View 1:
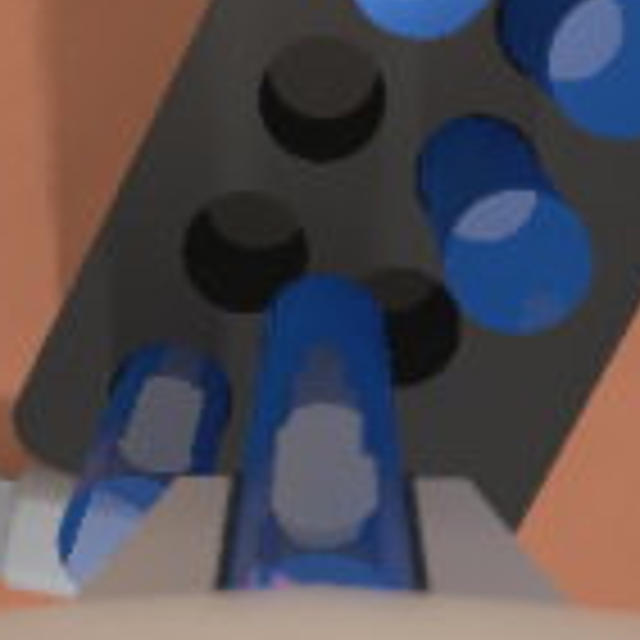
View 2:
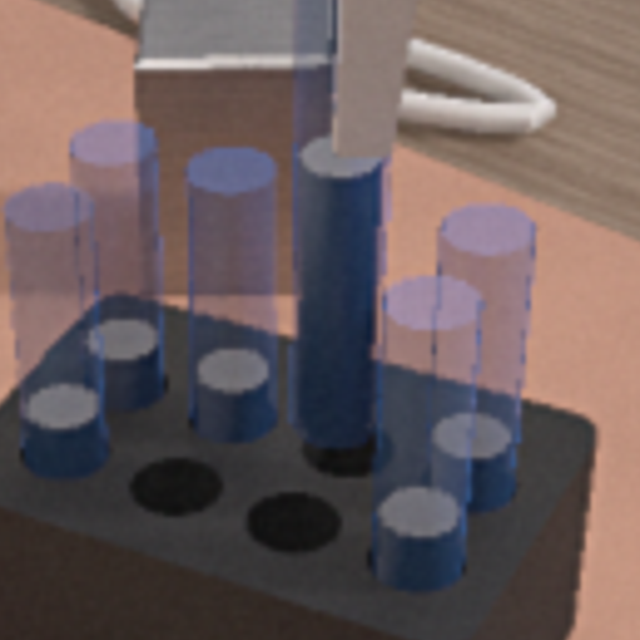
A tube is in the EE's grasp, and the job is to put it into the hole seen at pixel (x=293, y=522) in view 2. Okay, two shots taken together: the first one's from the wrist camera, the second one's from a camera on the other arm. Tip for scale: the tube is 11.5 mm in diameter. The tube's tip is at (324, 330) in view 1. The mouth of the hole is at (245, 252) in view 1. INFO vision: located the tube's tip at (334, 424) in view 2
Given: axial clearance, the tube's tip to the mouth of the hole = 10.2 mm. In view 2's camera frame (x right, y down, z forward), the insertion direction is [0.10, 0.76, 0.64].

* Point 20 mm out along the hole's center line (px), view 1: (235, 298)
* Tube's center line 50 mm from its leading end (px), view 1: (322, 507)
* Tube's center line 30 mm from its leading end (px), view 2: (339, 234)
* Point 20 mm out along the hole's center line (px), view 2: (295, 403)
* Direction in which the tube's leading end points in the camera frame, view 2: [0.10, 0.76, 0.64]
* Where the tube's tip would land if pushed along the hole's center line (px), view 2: (332, 484)
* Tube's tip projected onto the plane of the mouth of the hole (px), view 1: (324, 305)
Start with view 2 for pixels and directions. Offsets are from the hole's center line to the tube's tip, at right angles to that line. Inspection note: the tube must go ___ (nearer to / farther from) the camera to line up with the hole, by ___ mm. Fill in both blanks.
Nearer to, 8.2 mm
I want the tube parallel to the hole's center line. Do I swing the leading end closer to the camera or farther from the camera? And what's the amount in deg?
0°
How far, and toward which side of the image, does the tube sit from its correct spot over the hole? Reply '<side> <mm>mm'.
right 5.1mm
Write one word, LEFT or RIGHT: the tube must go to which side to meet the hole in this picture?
LEFT
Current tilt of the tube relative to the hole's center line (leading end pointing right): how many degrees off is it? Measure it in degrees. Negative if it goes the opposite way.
0
